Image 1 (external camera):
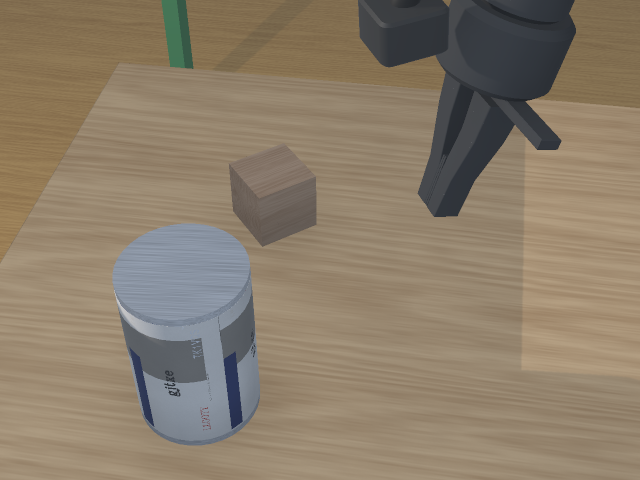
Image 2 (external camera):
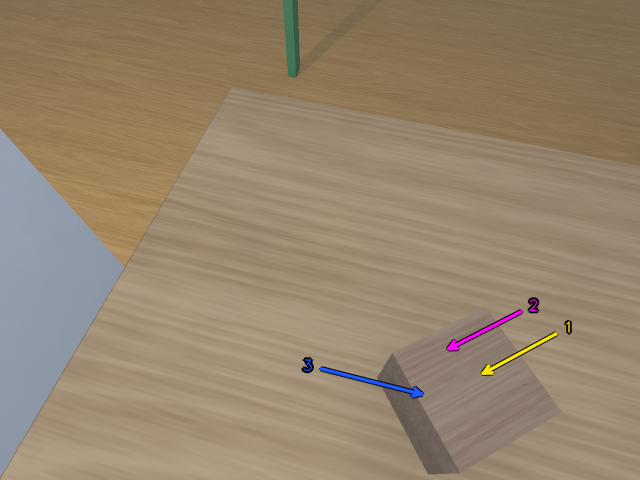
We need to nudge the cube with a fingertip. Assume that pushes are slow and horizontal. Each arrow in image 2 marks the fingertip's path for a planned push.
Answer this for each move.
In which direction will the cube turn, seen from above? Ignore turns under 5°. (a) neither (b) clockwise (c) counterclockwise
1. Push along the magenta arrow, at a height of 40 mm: c
